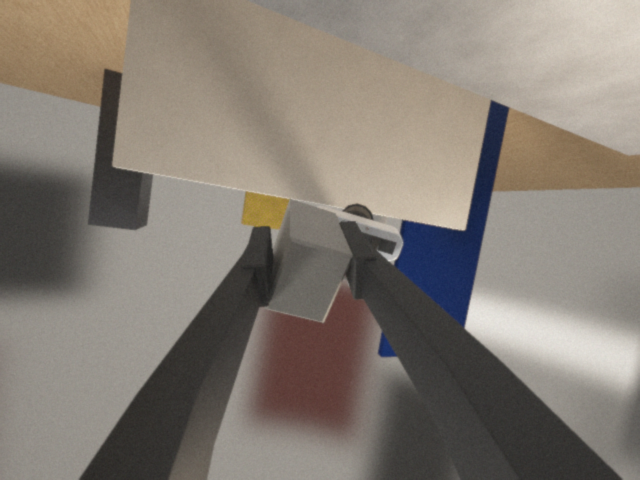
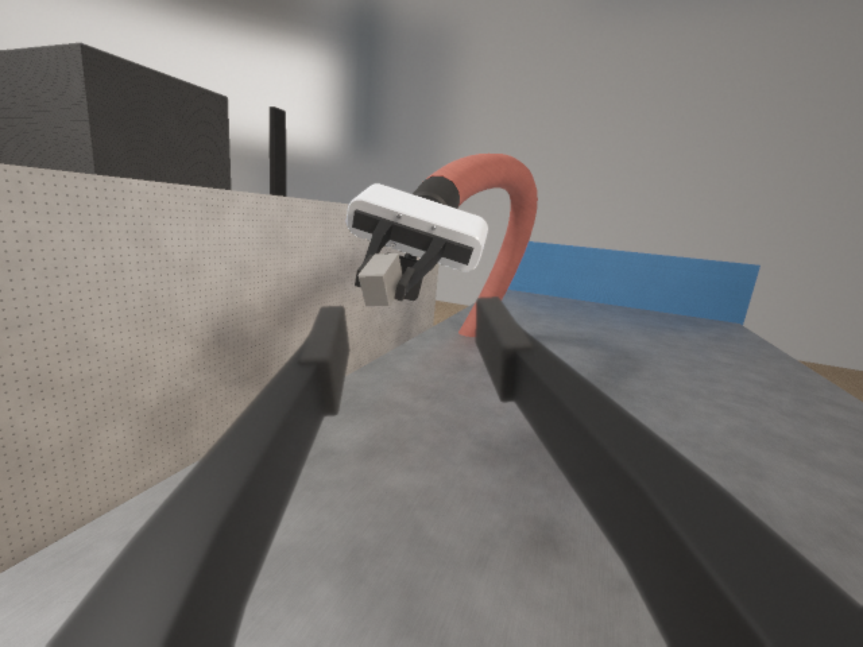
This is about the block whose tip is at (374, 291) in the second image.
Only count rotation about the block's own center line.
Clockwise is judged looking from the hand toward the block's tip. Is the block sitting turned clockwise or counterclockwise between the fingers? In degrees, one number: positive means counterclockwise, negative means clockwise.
-21.6
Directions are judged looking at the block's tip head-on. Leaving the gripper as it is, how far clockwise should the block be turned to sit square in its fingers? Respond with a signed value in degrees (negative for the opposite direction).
21.6
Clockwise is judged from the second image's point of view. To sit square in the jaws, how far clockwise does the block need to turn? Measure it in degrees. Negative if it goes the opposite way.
21.6
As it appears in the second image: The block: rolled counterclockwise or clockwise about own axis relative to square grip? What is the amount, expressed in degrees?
counterclockwise, 21.6 deg
